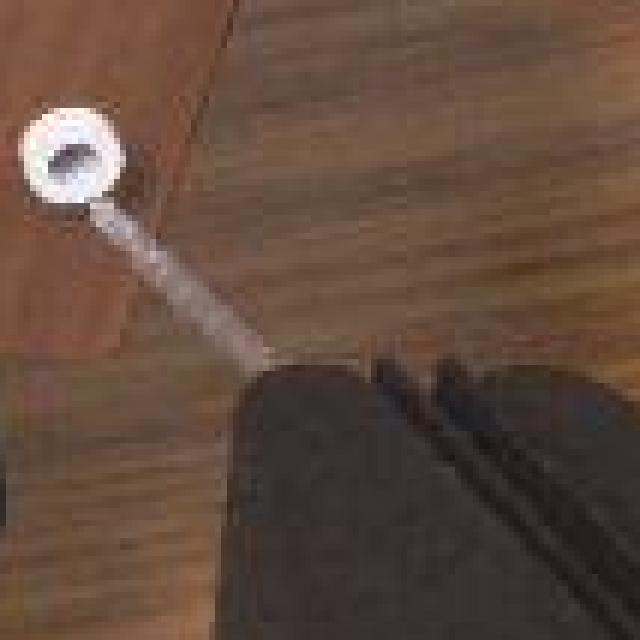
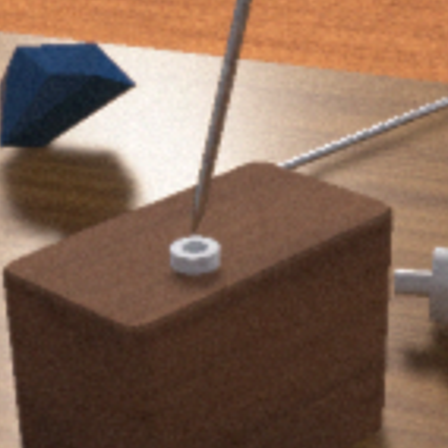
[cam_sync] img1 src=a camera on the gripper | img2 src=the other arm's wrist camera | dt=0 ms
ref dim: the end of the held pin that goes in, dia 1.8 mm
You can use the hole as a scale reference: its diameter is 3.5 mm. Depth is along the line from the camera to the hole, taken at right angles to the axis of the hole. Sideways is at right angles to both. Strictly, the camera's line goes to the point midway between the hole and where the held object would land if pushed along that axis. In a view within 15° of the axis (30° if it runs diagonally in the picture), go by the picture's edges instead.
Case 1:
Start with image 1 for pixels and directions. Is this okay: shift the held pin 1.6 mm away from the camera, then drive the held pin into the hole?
No. That move goes the wrong way. Swing the held pin's rear end 9° left and 19° away from the camera, pivoting on its tip. Move the held pin 1.6 mm towards the camera. Then guide it straight in.
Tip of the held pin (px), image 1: (92, 204)
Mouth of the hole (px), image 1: (74, 165)
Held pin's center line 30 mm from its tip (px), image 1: (230, 334)
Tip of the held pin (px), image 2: (192, 234)
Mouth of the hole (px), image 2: (194, 247)
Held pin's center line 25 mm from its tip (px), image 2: (238, 28)
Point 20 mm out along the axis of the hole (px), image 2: (189, 92)
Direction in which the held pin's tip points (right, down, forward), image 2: [-0.21, 0.92, 0.33]
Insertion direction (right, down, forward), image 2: [0.04, 0.81, 0.58]
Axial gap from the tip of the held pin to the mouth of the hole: 2.5 mm
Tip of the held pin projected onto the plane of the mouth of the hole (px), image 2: (193, 252)
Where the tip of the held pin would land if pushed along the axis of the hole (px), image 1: (85, 182)
